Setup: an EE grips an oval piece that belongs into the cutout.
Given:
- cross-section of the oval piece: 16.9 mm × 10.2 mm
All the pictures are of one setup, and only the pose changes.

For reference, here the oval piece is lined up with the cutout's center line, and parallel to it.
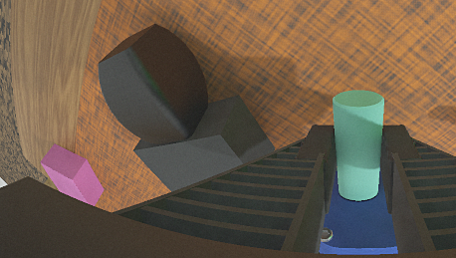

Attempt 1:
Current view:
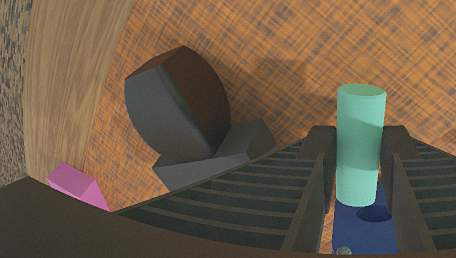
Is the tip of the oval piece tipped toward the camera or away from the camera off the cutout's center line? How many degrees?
toward, 3°

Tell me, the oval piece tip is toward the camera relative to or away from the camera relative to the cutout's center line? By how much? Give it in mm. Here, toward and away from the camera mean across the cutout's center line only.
toward, 0.4 mm

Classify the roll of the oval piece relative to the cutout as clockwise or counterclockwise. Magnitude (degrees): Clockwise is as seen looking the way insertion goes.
clockwise, 7°

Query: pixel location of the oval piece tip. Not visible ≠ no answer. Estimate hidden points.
[355, 199]

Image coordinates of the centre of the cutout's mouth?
[375, 213]

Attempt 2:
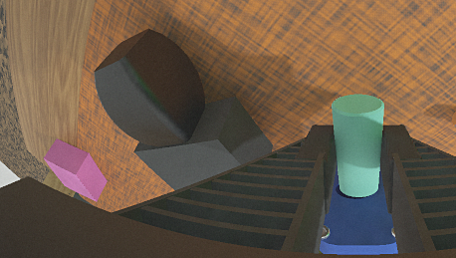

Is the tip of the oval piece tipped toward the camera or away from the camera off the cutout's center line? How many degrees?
0°

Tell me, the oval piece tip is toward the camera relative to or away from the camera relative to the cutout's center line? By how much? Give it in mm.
toward, 0.4 mm

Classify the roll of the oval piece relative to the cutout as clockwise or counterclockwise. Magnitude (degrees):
0°

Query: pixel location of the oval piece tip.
[358, 187]

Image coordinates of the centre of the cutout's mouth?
[355, 188]

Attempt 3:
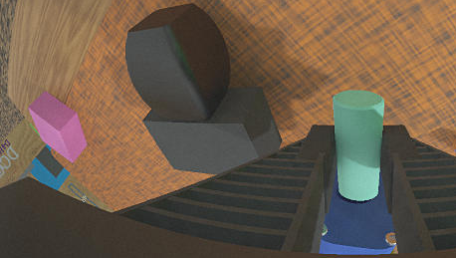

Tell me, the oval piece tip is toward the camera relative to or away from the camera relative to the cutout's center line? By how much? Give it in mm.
toward, 4.7 mm

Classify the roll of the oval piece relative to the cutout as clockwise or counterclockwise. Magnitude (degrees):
clockwise, 3°

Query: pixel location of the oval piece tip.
[358, 191]

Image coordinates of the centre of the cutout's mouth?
[353, 194]

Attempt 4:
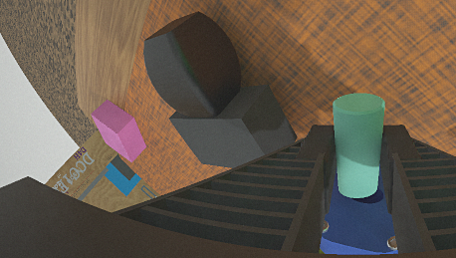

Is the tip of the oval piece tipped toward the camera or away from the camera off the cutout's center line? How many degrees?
away, 2°

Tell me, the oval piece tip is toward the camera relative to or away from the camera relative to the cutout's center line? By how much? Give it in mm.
toward, 1.0 mm

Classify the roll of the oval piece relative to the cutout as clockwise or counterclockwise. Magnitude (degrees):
counterclockwise, 19°

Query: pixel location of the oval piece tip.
[357, 189]

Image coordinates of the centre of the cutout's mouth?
[364, 193]

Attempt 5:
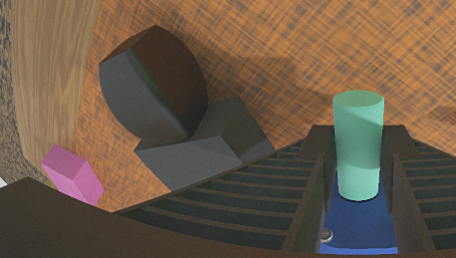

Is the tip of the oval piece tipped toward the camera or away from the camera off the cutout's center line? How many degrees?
0°

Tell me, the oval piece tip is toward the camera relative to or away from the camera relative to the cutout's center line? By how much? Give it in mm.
away, 0.1 mm

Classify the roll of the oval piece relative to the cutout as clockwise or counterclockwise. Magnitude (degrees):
0°

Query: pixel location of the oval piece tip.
[358, 191]

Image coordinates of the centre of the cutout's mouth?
[358, 192]

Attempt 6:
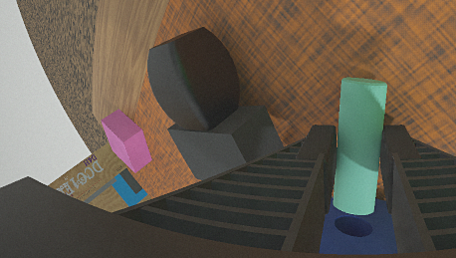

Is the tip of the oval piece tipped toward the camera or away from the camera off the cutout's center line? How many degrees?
toward, 21°

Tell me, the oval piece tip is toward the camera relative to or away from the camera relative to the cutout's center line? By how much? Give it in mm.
0.0 mm

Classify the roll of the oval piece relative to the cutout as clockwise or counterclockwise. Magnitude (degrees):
counterclockwise, 2°

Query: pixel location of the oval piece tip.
[353, 208]

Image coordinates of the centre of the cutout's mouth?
[353, 225]

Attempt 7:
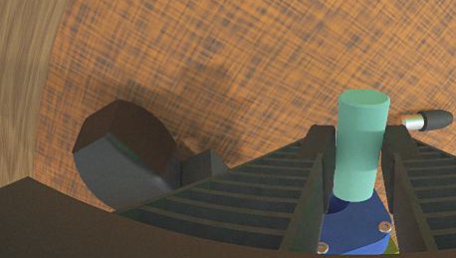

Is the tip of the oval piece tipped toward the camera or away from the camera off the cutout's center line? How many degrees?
toward, 1°

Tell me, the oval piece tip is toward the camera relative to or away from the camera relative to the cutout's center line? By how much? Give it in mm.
toward, 7.8 mm

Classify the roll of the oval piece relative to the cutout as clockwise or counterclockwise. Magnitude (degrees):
clockwise, 22°

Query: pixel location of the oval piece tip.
[352, 193]

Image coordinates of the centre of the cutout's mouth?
[332, 204]
